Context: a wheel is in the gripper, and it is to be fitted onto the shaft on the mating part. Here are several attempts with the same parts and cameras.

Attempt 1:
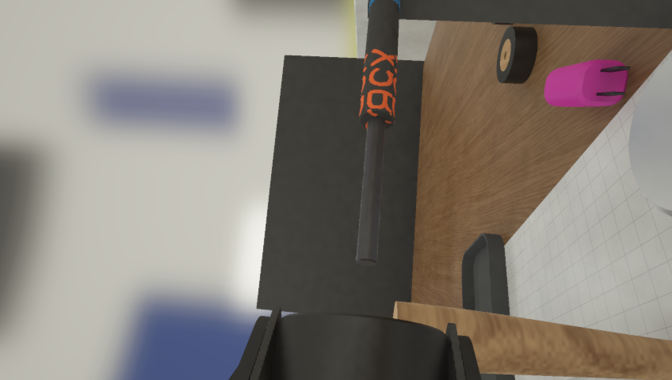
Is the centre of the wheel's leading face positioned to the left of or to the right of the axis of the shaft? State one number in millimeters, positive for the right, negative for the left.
0.0

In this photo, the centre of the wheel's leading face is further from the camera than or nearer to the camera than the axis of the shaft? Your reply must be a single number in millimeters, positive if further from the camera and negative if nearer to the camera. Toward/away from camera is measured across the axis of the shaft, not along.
0.0
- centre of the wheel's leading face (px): x=361, y=328
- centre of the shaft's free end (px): x=366, y=263
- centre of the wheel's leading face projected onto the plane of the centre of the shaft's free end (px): x=366, y=263

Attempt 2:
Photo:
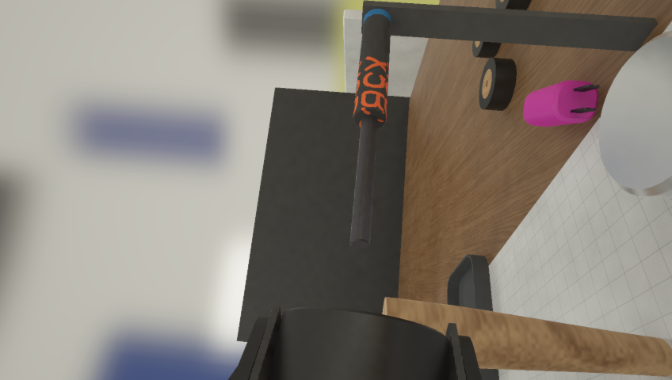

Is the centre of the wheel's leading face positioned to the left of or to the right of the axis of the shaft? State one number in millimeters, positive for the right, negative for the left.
3.4

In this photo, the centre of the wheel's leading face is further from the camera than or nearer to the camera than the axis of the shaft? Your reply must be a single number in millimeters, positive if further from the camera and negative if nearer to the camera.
-0.3
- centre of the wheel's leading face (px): x=363, y=328
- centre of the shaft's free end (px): x=359, y=244
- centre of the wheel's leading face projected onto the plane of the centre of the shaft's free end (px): x=369, y=244

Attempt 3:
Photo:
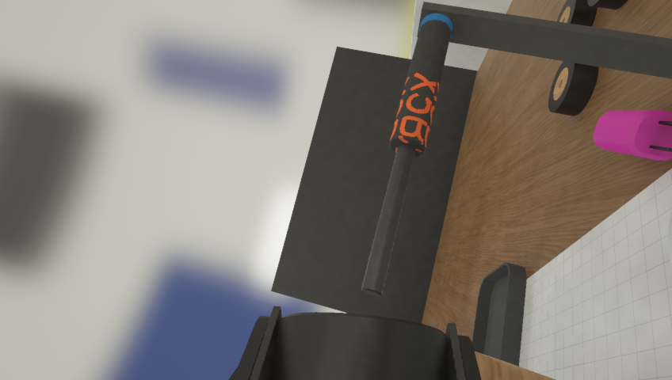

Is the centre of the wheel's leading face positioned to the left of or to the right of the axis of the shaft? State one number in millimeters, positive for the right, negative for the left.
-0.2

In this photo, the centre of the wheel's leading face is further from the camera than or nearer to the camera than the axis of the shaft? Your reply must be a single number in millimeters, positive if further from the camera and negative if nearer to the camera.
-3.7
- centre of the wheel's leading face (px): x=361, y=328
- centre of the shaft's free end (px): x=371, y=293
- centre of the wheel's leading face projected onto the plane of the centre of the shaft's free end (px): x=371, y=290

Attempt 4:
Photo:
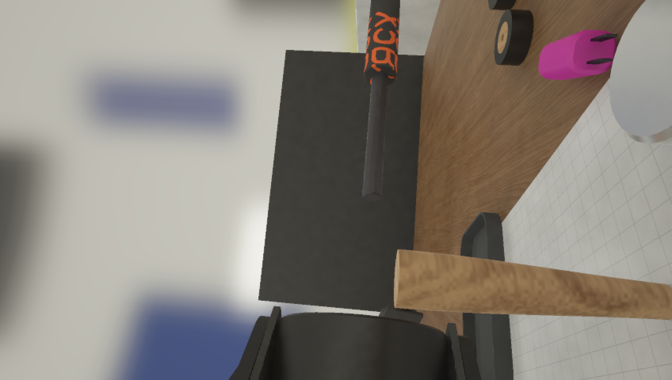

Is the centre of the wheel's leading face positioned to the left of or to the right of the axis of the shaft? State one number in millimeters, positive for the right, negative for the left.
-0.2

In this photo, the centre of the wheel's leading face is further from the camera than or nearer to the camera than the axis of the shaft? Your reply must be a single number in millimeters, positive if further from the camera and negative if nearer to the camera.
-1.8
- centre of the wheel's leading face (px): x=361, y=328
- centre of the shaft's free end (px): x=371, y=197
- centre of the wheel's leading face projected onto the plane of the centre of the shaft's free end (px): x=371, y=195

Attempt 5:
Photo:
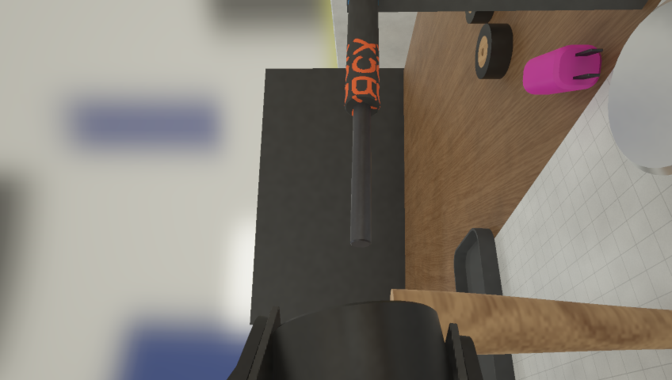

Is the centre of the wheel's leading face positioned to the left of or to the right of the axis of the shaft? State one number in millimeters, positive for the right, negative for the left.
-1.4

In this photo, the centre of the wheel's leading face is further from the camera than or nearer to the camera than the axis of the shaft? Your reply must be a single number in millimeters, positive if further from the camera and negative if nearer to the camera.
4.2
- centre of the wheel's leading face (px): x=355, y=326
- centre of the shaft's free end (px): x=360, y=244
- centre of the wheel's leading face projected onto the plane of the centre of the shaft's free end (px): x=356, y=248

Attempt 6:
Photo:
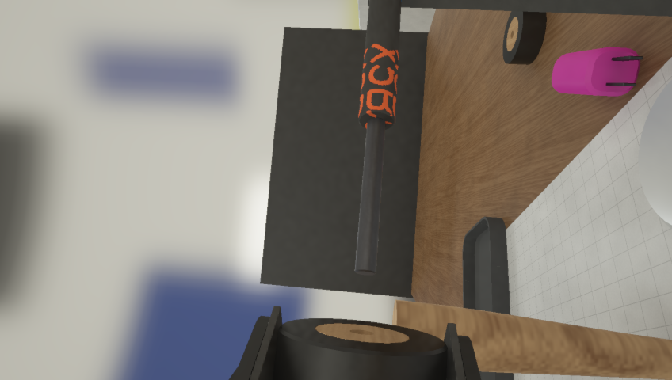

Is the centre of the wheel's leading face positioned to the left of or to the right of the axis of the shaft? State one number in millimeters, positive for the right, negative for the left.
0.3

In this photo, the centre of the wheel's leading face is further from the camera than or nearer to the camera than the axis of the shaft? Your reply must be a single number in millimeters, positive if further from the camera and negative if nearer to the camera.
-1.3
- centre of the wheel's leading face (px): x=361, y=332
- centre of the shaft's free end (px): x=365, y=273
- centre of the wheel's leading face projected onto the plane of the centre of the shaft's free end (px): x=366, y=272

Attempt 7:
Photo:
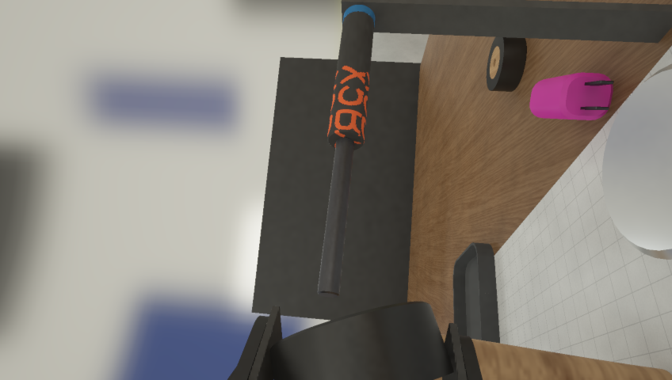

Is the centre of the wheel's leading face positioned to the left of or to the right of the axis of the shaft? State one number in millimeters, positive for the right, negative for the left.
8.1

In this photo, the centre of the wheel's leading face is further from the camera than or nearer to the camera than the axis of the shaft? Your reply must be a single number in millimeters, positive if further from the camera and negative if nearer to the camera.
1.3
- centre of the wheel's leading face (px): x=350, y=327
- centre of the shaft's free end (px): x=328, y=295
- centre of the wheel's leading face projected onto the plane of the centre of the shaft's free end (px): x=353, y=298
